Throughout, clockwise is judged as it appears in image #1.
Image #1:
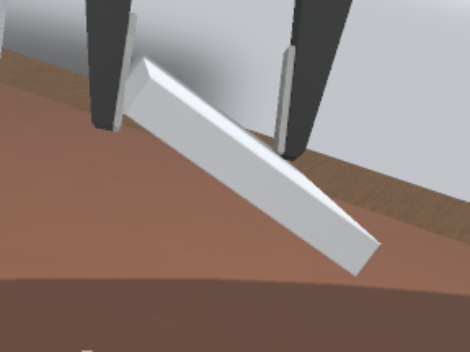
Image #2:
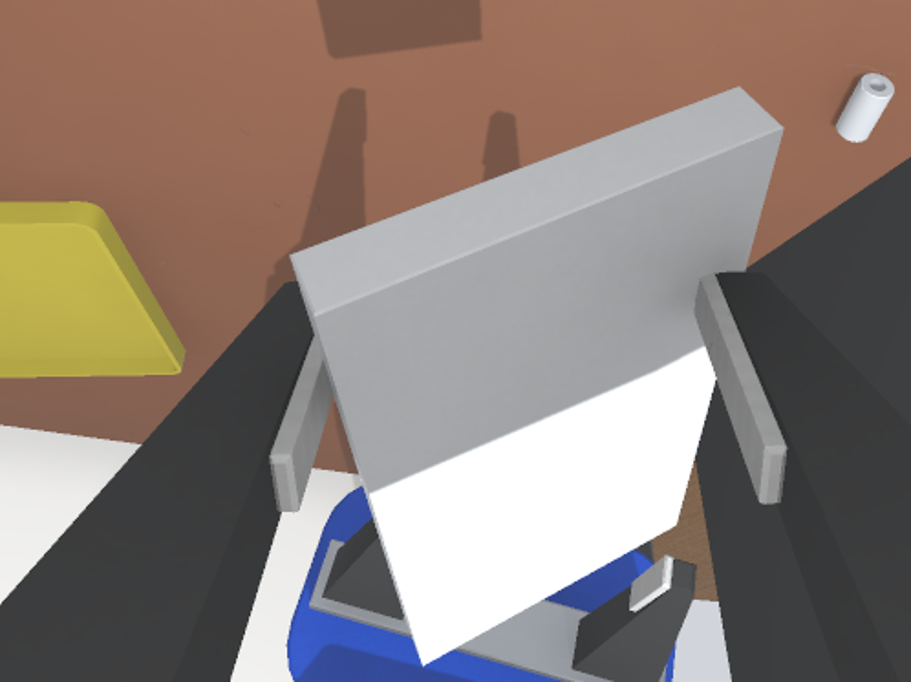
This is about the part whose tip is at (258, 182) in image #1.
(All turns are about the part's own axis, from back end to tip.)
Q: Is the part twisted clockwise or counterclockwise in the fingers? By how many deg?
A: clockwise, 26 degrees

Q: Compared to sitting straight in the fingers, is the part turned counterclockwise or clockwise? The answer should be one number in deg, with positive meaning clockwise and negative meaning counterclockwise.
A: 26

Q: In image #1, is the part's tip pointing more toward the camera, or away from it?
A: toward
